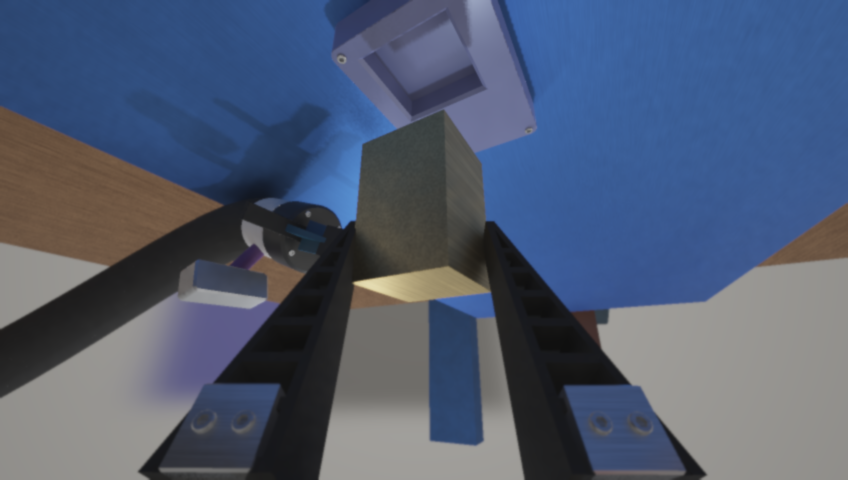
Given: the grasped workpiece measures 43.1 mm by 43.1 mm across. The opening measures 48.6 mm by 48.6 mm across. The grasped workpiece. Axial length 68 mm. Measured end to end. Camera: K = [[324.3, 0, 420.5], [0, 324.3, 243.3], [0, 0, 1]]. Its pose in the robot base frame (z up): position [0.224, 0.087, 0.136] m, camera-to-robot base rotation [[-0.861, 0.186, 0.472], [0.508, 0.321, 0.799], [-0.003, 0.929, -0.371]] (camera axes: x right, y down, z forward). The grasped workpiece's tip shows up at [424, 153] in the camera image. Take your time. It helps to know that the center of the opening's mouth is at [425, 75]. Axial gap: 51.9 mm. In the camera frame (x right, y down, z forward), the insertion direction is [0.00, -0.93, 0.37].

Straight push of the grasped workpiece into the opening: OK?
Yes. It's lined up and straight, so slide it straight in.
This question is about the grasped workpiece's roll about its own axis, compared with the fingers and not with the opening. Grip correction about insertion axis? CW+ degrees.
+30°
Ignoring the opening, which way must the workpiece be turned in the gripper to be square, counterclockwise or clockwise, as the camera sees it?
It must be turned clockwise in the gripper.
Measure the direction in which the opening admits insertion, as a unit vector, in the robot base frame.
[0.00, 0.00, -1.00]
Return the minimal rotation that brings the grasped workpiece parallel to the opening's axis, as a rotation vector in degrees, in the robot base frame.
[0, 0, 0]
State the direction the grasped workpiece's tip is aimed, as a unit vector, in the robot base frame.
[0.00, 0.00, -1.00]
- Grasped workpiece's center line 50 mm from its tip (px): [424, 248]
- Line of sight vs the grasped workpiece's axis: 53°
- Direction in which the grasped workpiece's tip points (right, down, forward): [0.00, -0.93, 0.37]
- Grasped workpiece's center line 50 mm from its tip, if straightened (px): [424, 248]
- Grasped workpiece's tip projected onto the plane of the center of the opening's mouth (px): [424, 76]
